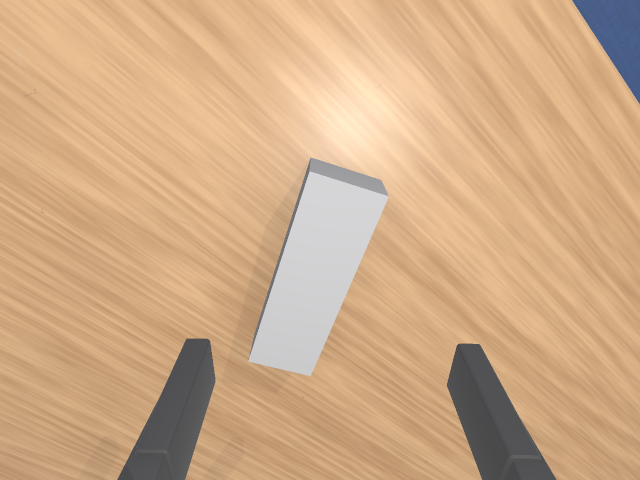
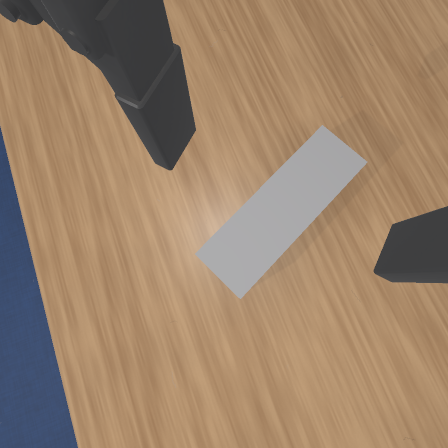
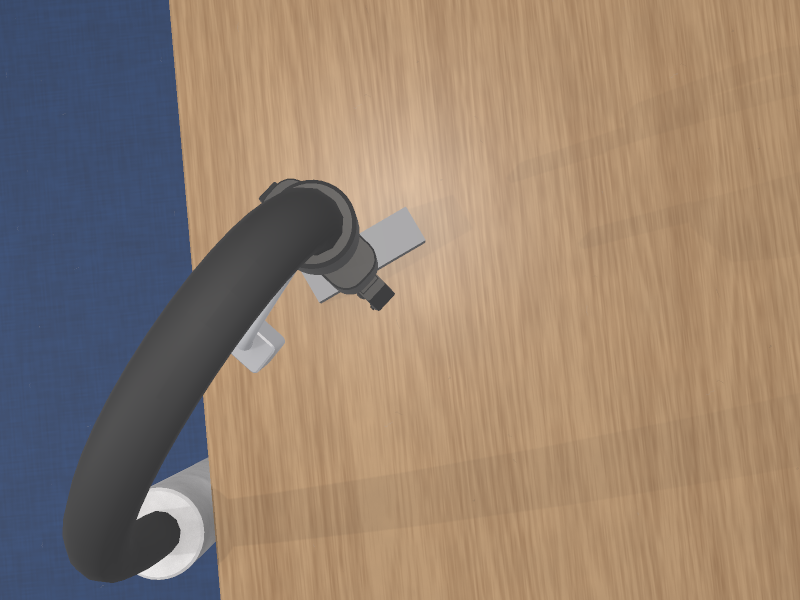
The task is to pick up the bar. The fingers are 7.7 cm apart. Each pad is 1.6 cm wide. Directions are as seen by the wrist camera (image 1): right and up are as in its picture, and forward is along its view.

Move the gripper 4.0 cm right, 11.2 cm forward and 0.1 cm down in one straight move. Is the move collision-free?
No

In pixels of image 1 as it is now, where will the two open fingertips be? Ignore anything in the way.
(328, 304) and (452, 306)

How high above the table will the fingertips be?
0.1 cm
